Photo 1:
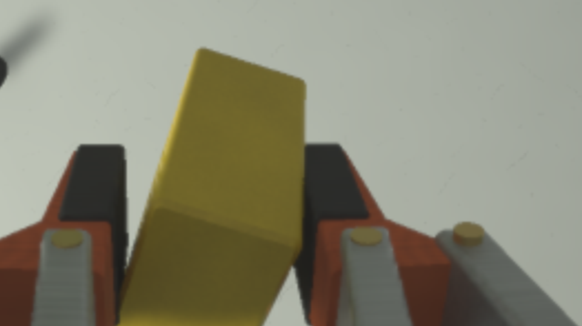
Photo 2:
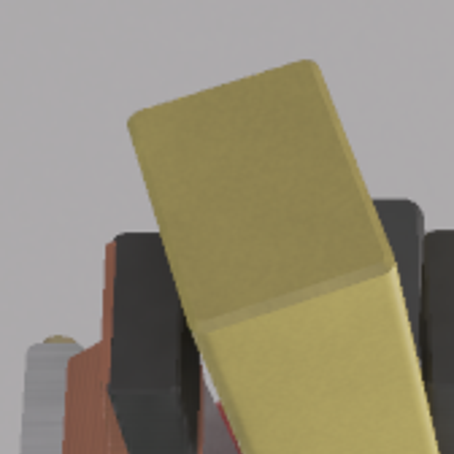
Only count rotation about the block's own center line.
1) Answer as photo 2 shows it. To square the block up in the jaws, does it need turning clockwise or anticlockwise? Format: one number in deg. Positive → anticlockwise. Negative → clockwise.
-16

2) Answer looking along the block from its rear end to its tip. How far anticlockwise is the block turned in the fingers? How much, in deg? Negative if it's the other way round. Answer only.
-16
